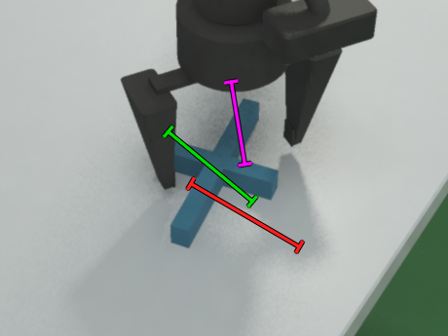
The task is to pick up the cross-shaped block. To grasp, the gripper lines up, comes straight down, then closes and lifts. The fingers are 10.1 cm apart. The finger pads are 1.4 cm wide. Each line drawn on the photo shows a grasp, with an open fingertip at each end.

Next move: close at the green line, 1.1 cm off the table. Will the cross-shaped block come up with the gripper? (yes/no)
yes
